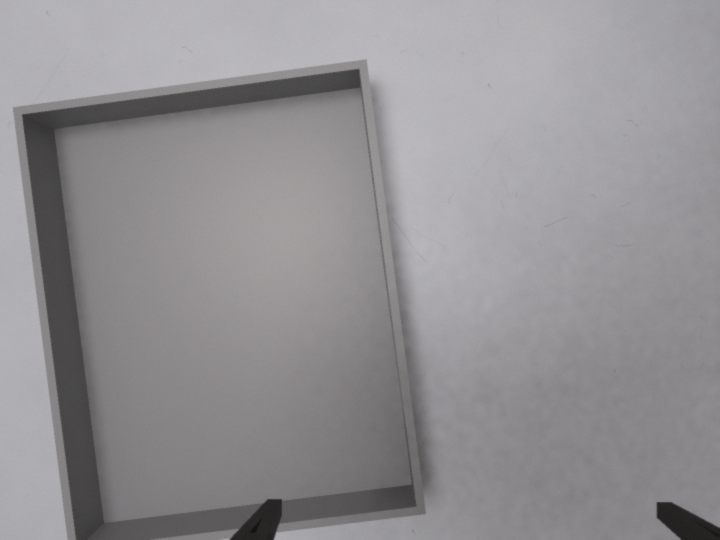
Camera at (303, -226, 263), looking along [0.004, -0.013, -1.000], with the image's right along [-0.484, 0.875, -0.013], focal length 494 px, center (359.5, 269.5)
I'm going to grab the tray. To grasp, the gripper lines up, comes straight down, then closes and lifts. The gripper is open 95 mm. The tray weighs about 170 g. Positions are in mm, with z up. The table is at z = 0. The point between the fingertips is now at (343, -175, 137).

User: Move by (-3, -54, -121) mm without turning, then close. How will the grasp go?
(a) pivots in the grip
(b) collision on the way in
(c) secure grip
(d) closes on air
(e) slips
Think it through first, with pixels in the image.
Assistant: Open fingertips: (231, 335) and (421, 335)
Their height above the table: 16 mm
Way in: clear.
The fingers overlap it by 11 mm from their tips.
Width at the pads: 3 mm
Once gripped, the pads press on it about 5° from head-on.
Weight: about 170 g
Center of mass: (229, 306), 87 mm horizontally from the middle of where it's gripped
The pads can hold that.
Answer: c

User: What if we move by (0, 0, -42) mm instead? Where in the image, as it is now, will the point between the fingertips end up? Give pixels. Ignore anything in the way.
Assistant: (442, 448)

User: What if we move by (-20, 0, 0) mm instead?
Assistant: (506, 440)

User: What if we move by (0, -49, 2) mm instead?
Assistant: (299, 417)

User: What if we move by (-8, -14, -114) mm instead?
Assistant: (401, 367)

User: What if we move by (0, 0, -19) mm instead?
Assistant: (454, 476)

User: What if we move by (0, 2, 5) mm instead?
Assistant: (478, 521)

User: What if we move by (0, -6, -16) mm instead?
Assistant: (440, 471)

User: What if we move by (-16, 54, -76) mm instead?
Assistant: (564, 449)
